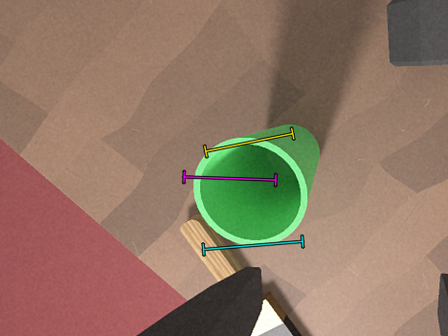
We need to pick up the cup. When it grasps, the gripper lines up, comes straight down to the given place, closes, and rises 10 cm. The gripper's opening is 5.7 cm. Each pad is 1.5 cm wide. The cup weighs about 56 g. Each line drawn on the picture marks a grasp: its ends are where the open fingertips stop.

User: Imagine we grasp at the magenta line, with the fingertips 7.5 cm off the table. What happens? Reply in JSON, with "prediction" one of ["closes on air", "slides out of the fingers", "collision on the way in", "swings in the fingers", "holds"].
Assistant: {"prediction": "holds"}
